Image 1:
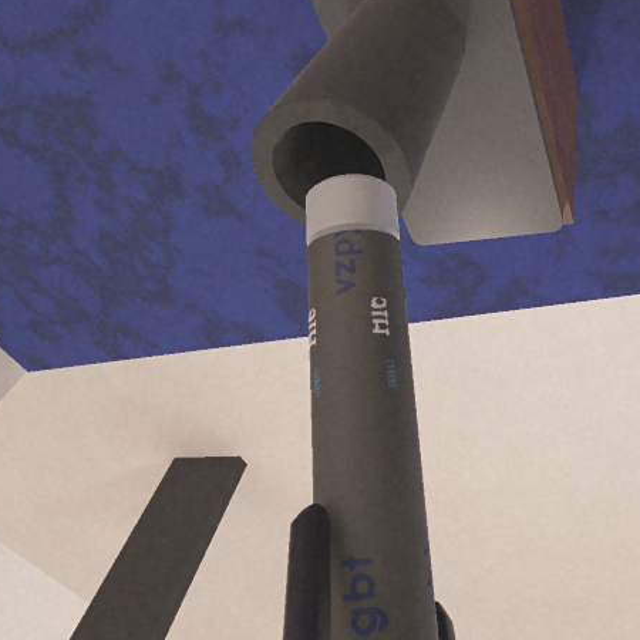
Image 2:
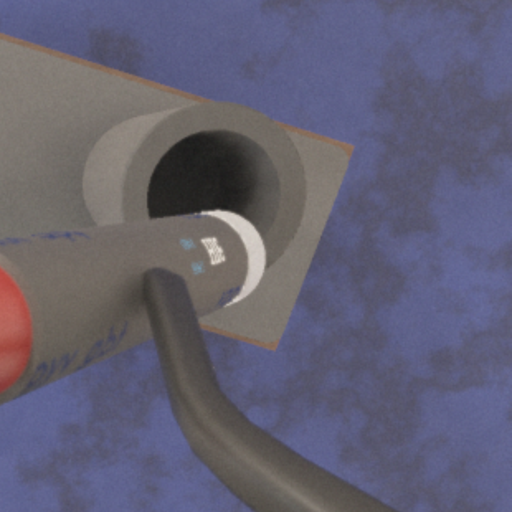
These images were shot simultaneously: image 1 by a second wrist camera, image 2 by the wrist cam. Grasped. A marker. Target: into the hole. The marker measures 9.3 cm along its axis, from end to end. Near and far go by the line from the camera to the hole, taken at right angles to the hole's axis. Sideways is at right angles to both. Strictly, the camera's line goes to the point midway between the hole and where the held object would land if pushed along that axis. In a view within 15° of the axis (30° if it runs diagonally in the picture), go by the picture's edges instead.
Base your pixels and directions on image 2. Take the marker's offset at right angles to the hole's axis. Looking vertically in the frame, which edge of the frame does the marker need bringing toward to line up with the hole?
The top edge
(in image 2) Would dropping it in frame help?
No
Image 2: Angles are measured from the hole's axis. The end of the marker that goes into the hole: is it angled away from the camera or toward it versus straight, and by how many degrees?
Away from the camera, 31°
